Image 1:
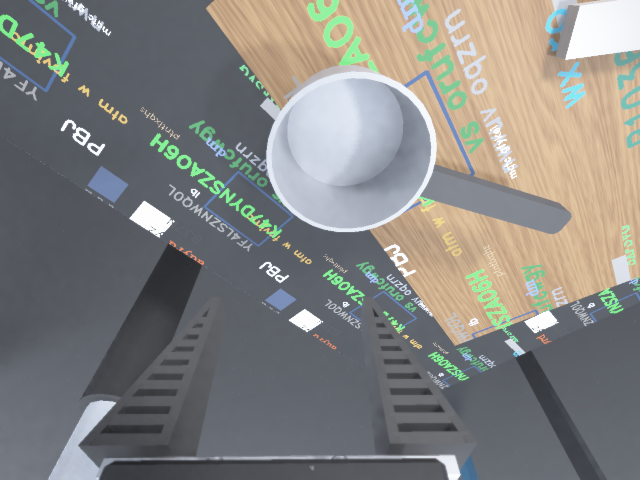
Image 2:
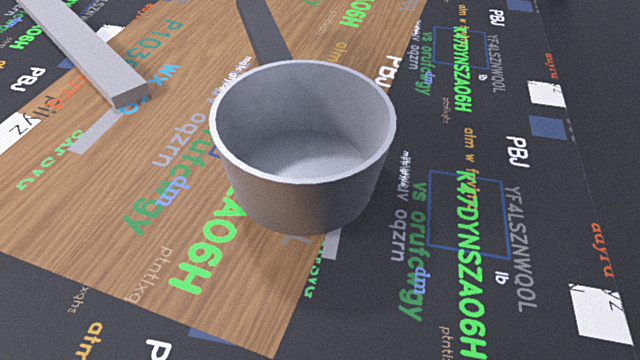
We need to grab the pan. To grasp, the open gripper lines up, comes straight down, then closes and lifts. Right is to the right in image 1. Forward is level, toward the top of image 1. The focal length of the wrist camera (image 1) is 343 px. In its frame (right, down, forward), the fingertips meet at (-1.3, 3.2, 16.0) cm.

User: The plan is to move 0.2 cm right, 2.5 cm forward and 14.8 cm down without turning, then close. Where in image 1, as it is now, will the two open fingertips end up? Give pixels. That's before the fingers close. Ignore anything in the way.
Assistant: (261, 139) and (345, 140)

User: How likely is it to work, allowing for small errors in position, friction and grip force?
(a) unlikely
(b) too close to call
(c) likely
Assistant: c

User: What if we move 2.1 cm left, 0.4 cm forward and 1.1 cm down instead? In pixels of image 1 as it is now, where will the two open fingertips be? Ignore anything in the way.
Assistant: (183, 285) and (316, 285)

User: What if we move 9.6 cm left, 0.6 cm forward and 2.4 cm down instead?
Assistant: (42, 266) and (169, 266)

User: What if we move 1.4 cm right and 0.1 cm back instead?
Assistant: (255, 309) and (392, 309)

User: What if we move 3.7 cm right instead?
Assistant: (304, 307) and (441, 307)

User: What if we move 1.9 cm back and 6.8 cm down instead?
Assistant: (250, 249) and (348, 249)

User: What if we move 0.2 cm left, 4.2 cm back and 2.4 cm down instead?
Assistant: (240, 326) and (348, 325)

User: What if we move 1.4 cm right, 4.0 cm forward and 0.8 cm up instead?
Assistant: (239, 250) and (408, 250)

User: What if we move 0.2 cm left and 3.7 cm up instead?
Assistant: (198, 382) and (367, 382)
